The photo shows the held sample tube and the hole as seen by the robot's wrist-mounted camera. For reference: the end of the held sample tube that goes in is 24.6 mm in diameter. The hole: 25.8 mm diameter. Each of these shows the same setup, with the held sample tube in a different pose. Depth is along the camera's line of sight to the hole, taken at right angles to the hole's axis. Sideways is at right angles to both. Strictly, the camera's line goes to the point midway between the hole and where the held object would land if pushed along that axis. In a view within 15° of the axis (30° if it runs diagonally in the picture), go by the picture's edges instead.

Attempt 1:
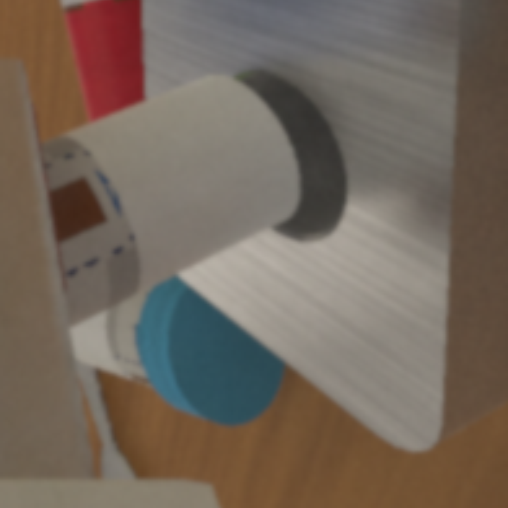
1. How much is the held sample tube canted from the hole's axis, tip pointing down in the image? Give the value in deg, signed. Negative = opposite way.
-5
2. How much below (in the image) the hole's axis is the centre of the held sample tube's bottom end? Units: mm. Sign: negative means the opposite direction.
-2.7
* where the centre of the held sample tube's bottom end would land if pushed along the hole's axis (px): [262, 139]

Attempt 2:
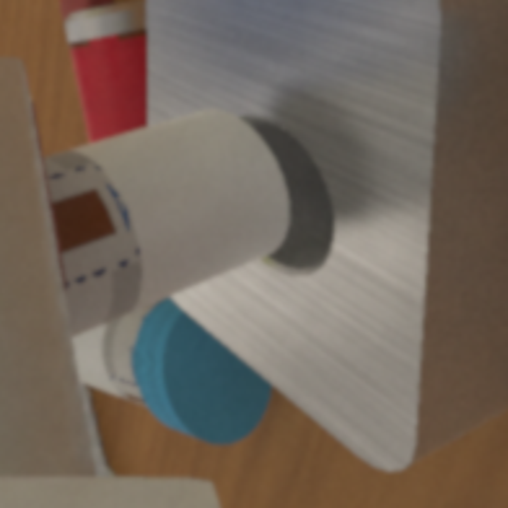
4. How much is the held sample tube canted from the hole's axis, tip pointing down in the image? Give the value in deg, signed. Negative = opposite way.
-1
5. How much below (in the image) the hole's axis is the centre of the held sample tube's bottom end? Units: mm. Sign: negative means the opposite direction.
-3.8
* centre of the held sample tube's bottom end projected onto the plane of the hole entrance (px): [274, 167]

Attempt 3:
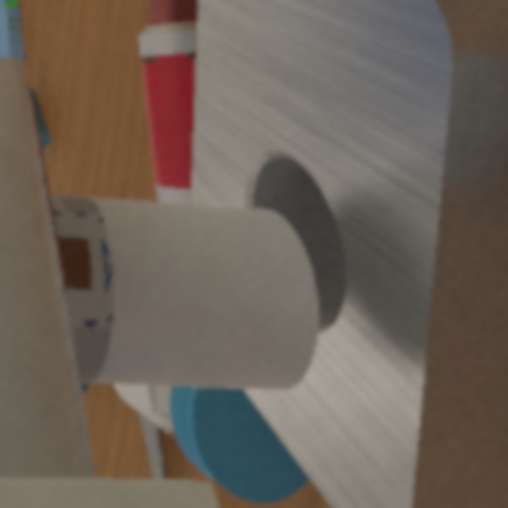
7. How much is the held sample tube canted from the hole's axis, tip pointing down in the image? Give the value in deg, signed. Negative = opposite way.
9
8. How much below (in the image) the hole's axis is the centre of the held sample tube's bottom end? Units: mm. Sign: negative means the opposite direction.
7.8
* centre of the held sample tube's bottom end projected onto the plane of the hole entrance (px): [326, 288]

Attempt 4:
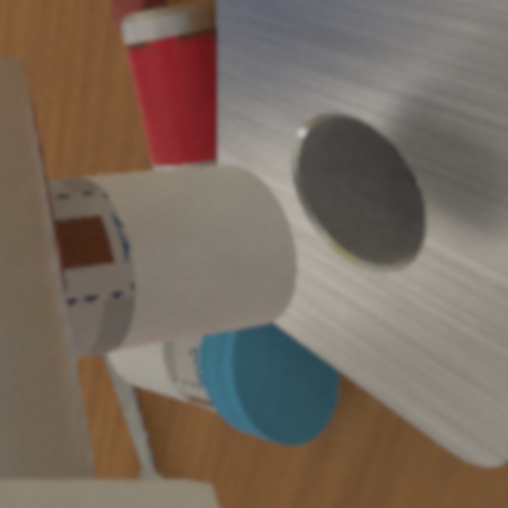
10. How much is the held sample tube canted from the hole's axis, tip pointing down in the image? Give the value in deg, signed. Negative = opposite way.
9
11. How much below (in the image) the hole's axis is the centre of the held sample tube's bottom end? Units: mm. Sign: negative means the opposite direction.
1.7
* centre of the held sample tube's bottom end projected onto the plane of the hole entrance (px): [350, 203]

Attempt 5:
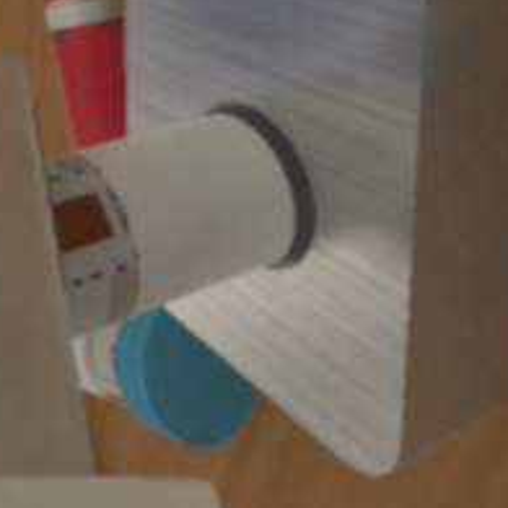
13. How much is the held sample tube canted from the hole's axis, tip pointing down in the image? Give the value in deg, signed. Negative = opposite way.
0
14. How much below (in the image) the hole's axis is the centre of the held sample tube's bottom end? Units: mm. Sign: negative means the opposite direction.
0.0
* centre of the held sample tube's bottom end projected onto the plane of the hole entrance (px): [249, 184]

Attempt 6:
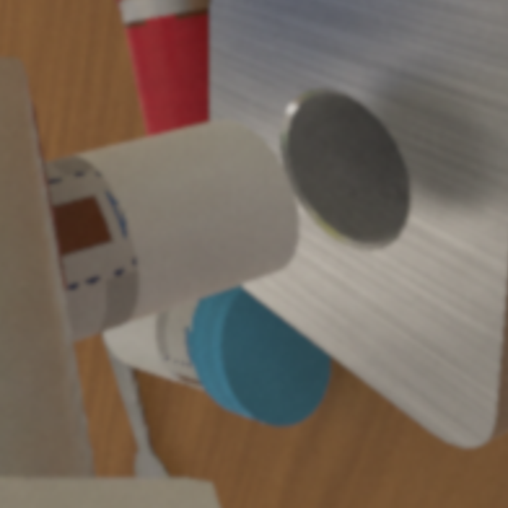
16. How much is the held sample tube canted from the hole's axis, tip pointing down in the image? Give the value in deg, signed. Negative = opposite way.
0
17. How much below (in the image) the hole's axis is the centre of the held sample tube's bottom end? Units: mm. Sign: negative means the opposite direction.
-0.2
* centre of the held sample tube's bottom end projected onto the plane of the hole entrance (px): [339, 166]

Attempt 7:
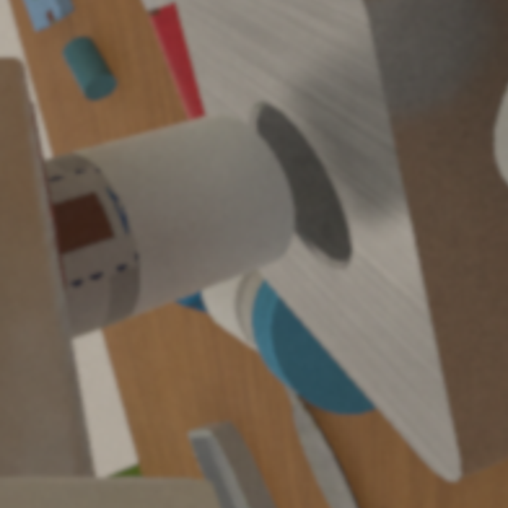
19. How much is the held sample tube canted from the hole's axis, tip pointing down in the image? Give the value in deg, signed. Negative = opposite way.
2
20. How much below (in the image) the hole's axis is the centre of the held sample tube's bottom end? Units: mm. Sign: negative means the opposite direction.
-2.6
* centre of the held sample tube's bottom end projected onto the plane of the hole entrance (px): [282, 170]

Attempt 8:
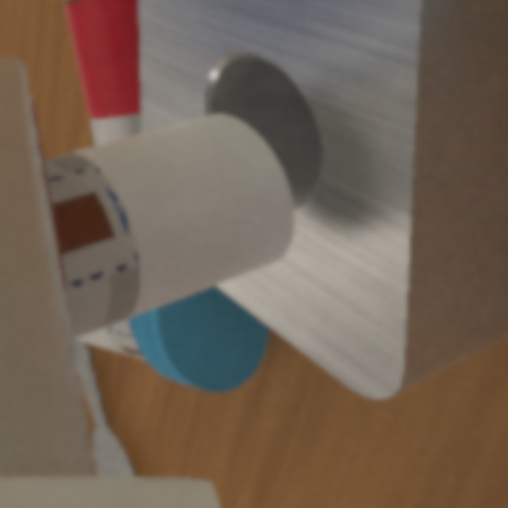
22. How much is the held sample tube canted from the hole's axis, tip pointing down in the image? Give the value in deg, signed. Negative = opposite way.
0
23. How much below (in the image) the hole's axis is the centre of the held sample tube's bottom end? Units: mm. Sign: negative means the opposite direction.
7.8
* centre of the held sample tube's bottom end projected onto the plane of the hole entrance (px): [280, 173]
